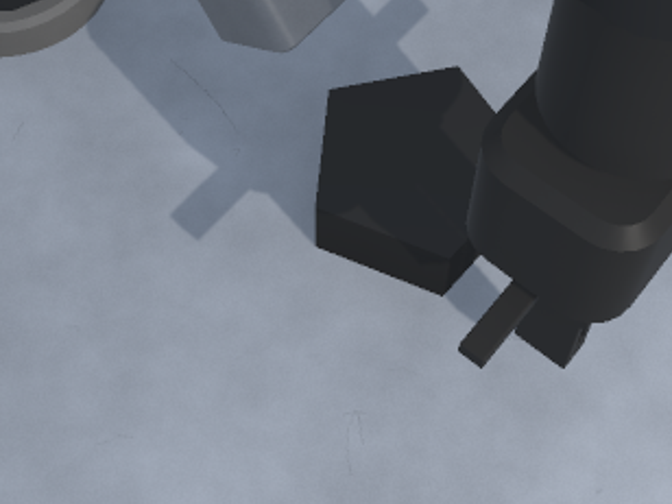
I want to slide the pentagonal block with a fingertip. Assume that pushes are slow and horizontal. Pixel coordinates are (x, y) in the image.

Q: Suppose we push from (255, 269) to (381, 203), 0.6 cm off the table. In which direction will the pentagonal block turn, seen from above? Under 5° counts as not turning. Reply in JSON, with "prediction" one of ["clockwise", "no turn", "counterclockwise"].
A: {"prediction": "no turn"}
